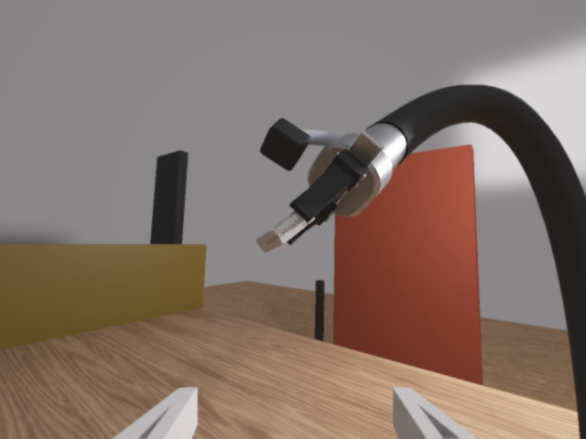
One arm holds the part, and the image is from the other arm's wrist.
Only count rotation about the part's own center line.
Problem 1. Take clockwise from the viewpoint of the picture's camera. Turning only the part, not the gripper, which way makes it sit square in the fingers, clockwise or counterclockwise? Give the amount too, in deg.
Counterclockwise, 17.5°
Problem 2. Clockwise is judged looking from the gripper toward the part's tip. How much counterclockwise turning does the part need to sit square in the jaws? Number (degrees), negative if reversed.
-17.5
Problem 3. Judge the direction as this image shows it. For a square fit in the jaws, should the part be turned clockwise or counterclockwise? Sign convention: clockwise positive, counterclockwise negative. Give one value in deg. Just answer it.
-17.5
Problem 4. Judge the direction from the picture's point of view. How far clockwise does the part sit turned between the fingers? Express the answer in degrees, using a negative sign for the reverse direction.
17.5
